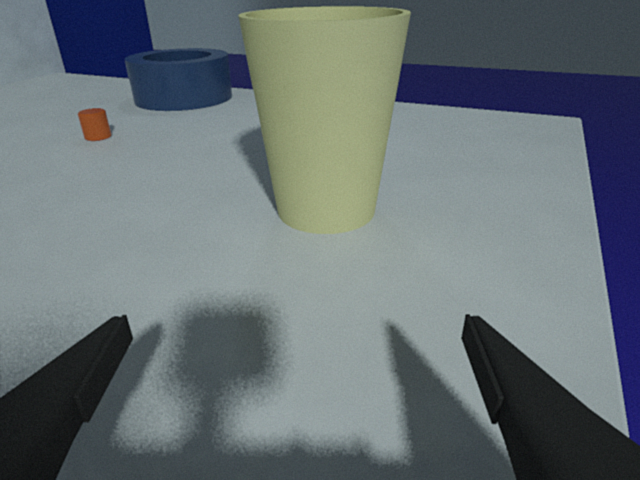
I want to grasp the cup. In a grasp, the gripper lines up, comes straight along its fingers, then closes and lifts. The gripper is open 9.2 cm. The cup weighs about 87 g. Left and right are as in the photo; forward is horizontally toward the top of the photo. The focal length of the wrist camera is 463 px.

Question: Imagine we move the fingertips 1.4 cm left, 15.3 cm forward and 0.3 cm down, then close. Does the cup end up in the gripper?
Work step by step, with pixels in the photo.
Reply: Open fingertips: [202, 150] and [364, 149]
Their height above the table: 4.2 cm
Way in: a finger hits the cup at [368, 153].
Answer: No

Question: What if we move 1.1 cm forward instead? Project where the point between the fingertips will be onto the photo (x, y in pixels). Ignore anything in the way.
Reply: [296, 302]

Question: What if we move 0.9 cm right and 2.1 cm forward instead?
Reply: [327, 281]

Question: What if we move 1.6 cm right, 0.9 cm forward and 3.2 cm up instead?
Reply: [354, 207]
